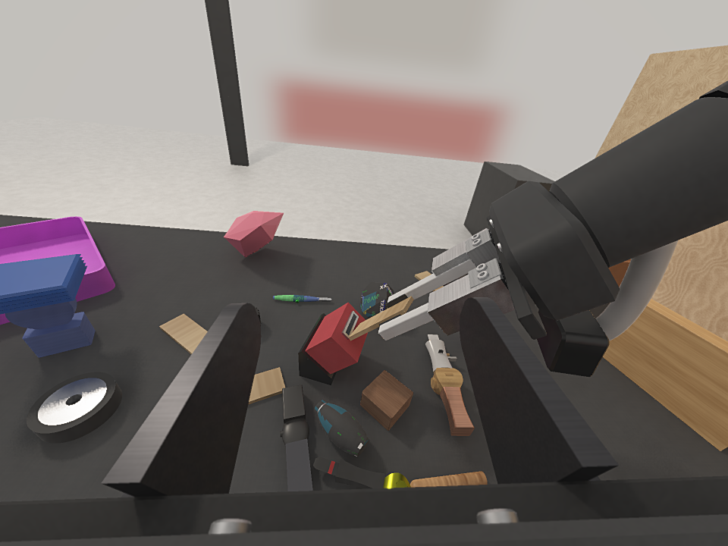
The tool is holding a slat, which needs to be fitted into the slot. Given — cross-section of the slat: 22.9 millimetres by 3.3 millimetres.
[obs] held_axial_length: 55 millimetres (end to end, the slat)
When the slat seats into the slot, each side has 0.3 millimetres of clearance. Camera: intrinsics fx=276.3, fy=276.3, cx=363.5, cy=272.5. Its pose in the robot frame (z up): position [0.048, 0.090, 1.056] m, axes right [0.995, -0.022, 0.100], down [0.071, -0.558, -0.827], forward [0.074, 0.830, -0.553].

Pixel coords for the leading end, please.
(355, 331)
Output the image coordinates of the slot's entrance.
(351, 324)
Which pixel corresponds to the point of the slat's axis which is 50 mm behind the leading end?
(403, 306)
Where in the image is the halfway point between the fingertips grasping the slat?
(385, 317)
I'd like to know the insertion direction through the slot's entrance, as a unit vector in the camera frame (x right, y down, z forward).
[-0.71, 0.47, 0.52]
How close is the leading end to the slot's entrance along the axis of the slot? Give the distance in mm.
0 mm
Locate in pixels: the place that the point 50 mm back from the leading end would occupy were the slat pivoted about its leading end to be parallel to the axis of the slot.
(403, 306)
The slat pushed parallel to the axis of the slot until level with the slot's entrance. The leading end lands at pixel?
(355, 331)
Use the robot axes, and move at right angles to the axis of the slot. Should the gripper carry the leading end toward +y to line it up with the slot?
yes
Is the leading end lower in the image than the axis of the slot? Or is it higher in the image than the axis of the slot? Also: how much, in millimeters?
lower, 7 mm
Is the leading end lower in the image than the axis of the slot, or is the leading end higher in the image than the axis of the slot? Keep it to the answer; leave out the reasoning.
lower
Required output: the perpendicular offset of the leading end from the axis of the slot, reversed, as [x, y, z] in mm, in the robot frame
[-3.7, 4.3, 4.2]
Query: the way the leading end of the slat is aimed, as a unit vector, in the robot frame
[-0.64, 0.18, -0.75]
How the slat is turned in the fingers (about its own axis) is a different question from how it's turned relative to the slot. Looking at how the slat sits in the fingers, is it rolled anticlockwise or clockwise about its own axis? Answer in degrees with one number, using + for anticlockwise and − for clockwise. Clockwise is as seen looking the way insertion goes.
-14
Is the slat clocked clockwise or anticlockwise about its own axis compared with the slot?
clockwise
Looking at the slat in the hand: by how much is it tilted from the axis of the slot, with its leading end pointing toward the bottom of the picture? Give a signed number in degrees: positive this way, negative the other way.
0
